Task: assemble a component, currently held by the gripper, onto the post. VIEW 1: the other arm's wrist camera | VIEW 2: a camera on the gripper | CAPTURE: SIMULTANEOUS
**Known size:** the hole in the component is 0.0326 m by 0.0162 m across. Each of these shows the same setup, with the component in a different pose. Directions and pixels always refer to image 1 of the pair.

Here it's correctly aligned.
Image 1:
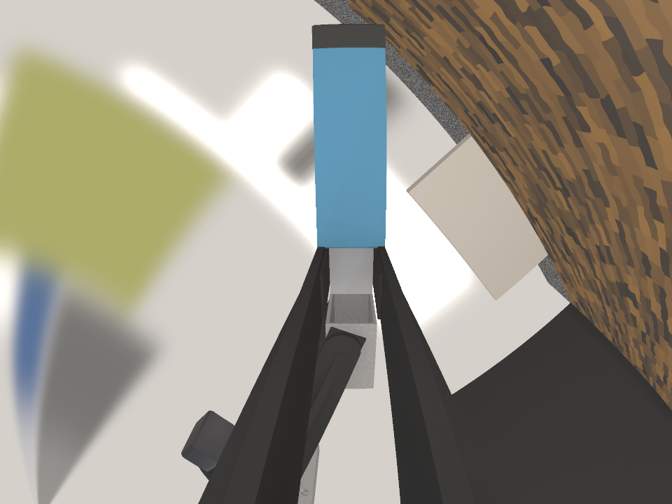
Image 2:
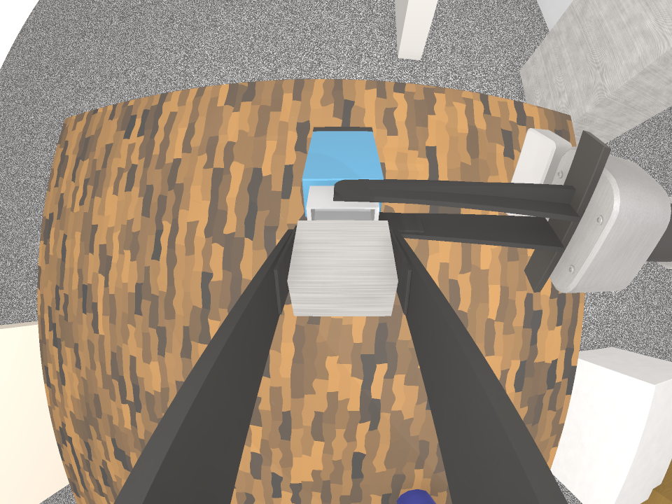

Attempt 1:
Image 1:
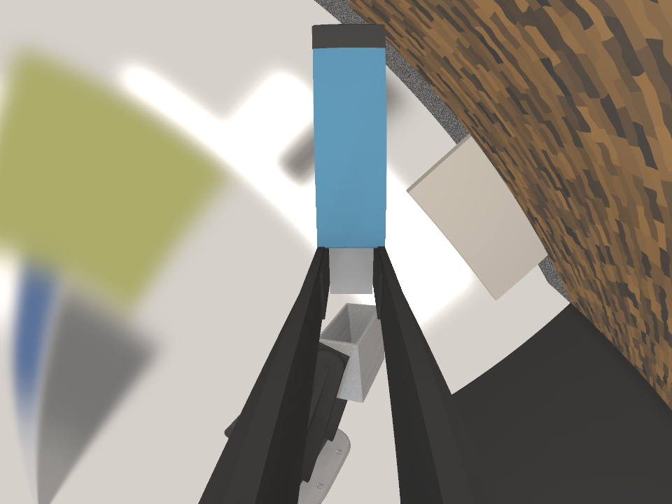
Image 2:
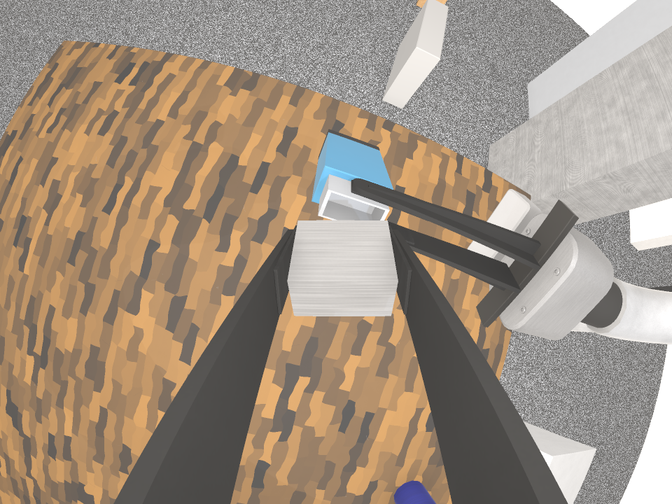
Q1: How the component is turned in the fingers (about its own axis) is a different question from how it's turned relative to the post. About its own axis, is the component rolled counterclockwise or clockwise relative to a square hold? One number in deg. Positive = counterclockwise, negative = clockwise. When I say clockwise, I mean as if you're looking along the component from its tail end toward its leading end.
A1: 0
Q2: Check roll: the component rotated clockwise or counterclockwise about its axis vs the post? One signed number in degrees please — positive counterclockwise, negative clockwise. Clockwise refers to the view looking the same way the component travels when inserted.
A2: 21
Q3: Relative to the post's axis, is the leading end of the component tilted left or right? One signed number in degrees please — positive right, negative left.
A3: -5
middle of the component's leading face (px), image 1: (351, 321)
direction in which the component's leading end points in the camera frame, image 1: [-0.10, -0.95, -0.29]
